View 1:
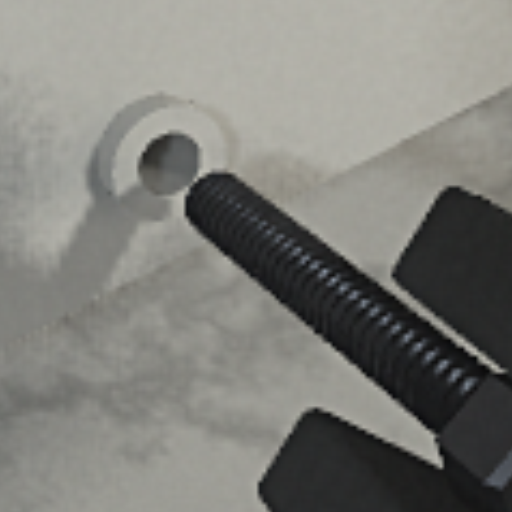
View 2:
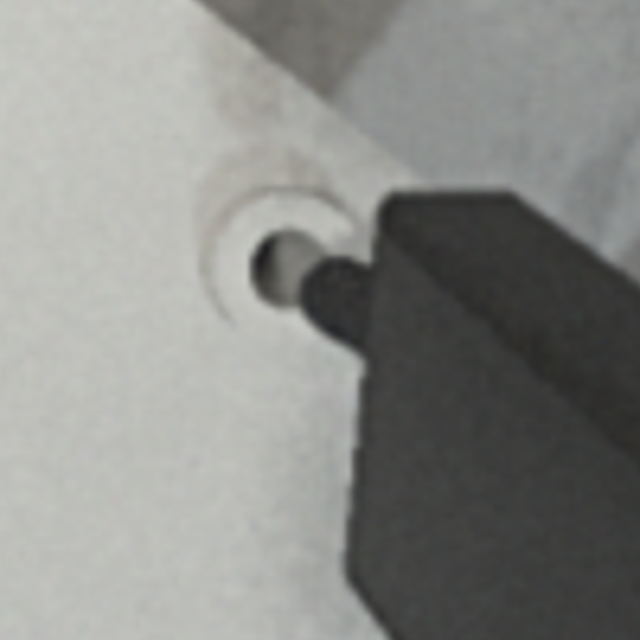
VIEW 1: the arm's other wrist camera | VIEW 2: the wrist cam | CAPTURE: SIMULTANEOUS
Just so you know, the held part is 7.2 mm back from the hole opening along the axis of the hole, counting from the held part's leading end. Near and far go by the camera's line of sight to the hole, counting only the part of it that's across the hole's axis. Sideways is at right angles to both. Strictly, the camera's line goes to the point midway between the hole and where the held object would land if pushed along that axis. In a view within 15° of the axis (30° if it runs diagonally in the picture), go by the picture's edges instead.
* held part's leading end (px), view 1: [212, 200]
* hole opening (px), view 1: [169, 164]
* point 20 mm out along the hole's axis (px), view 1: [308, 274]
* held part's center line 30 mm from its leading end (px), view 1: [478, 414]
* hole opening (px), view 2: [290, 269]
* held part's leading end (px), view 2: [336, 294]
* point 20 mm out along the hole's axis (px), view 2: [430, 347]
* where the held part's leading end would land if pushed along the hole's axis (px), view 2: [291, 270]
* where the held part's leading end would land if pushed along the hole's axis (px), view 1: [168, 165]

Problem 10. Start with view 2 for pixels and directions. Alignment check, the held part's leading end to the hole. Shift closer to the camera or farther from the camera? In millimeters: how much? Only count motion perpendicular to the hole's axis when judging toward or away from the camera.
0 mm

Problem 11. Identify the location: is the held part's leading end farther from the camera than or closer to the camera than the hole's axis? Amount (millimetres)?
0 mm
